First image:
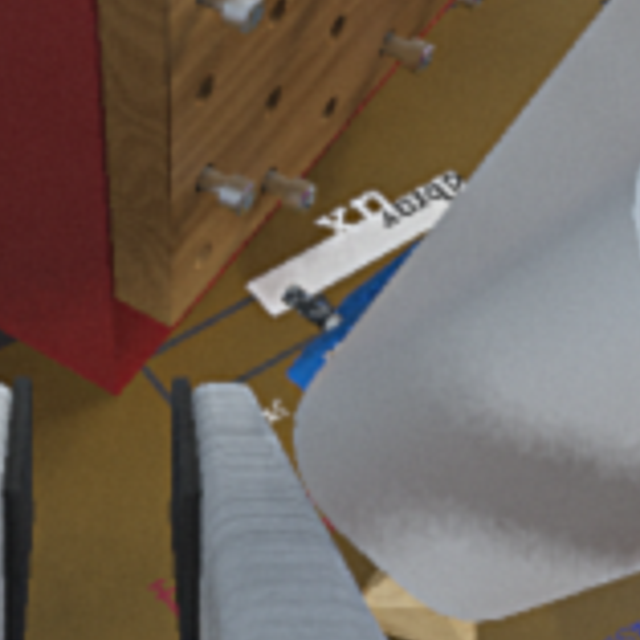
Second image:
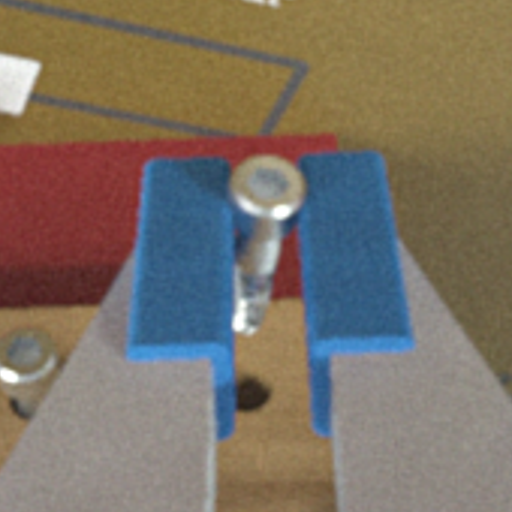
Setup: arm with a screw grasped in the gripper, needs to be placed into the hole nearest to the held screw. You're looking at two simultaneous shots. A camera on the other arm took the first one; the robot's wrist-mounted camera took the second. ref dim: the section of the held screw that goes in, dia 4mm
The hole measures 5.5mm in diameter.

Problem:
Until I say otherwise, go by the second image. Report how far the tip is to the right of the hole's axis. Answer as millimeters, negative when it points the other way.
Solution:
0.1
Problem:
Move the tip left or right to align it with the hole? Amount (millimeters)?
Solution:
Left, 0.1 mm
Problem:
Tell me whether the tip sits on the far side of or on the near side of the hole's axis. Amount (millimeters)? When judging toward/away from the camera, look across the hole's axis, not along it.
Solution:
Near side, 2.5 mm
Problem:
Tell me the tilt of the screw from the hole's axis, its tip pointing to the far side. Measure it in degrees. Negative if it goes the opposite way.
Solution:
0
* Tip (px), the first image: [288, 292]
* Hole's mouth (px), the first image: [203, 255]
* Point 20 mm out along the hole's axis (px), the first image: [299, 306]
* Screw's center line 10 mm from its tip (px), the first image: [333, 324]
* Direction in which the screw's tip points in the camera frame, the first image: [-0.72, -0.56, 0.41]
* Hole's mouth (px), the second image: [245, 389]
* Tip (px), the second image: [242, 316]
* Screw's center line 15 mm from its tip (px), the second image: [261, 219]
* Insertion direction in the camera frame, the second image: [0.01, 0.59, 0.80]
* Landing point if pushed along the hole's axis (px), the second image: [248, 411]
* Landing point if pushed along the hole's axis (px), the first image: [203, 247]
